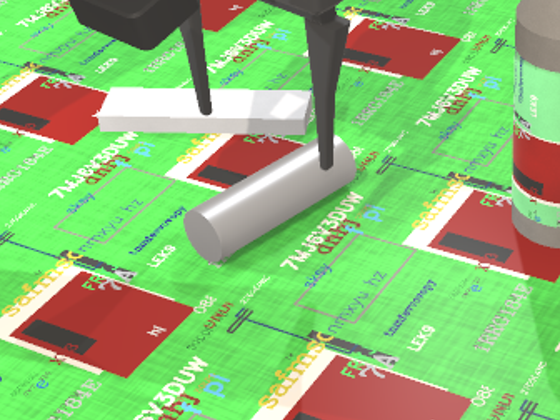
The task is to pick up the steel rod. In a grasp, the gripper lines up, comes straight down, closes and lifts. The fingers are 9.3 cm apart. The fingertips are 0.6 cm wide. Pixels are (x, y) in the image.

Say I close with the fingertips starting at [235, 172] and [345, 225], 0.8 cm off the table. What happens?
It's held firmly, and lifts cleanly.
